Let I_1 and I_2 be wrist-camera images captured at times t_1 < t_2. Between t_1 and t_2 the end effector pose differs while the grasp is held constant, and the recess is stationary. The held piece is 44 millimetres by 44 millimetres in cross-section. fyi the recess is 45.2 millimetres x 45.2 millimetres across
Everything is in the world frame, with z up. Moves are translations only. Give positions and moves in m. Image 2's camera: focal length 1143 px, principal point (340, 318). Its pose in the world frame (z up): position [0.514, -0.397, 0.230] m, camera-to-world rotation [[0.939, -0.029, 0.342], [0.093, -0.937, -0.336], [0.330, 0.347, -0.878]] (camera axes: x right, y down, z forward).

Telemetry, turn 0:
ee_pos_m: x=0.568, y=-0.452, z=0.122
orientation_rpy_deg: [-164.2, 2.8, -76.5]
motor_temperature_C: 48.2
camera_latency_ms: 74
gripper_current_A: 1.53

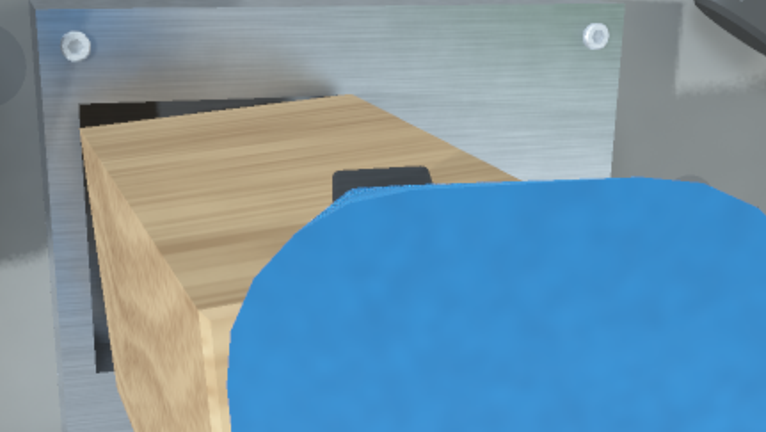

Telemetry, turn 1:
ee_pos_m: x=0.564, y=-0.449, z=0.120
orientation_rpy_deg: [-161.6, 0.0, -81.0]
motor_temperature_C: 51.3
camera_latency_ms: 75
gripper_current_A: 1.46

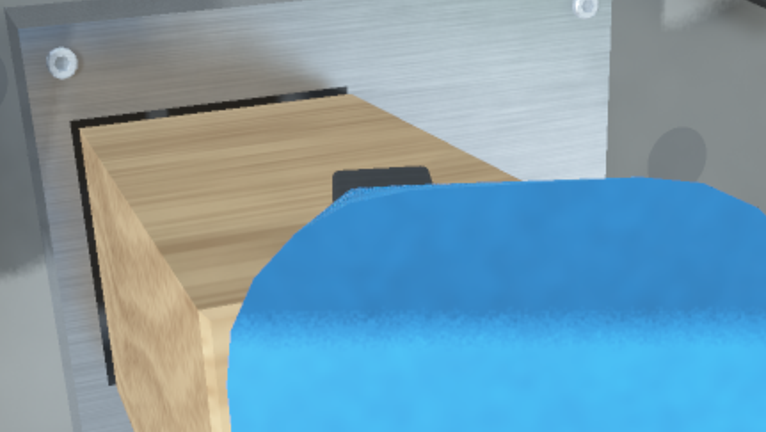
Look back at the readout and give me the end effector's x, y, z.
x=0.564, y=-0.449, z=0.120
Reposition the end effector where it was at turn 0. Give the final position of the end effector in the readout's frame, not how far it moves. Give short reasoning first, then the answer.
Now at x=0.564, y=-0.449, z=0.120
Move by x=0.004, y=-0.003, z=0.002
x: 0.564 + 0.004 = 0.568
y: -0.449 - 0.003 = -0.452
z: 0.120 + 0.002 = 0.122
Final answer: x=0.568, y=-0.452, z=0.122
